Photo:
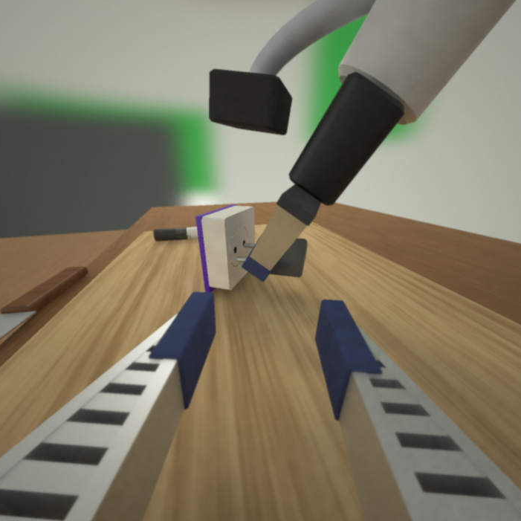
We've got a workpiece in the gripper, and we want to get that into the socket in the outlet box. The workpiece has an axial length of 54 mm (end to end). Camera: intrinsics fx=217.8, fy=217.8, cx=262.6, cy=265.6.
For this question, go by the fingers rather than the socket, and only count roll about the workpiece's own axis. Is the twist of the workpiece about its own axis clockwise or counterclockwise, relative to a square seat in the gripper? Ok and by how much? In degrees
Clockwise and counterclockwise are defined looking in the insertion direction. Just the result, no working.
counterclockwise, 15°

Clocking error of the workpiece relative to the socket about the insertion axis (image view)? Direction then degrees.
CCW 19 deg

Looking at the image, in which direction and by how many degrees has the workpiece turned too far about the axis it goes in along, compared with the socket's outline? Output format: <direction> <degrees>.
counterclockwise 19

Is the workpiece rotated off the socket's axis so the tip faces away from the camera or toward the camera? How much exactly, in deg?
toward, 2°

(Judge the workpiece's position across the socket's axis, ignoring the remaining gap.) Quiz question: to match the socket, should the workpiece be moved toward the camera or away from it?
Away from it

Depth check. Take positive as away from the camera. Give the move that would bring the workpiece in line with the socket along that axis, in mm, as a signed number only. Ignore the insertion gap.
+4.8

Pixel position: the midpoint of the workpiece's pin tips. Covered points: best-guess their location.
[240, 251]

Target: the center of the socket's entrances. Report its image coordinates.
[239, 246]

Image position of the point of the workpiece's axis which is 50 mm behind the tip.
[299, 257]

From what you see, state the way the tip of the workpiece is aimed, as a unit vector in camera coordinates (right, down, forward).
[-0.96, -0.10, 0.26]

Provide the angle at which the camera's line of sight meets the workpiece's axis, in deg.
69°

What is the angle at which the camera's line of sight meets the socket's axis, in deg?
67°

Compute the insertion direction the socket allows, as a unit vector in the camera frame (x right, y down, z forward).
[-0.95, -0.12, 0.29]

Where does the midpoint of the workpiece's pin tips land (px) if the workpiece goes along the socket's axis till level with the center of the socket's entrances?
[237, 251]

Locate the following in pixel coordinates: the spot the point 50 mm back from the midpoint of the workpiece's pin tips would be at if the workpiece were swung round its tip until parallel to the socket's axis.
[299, 258]
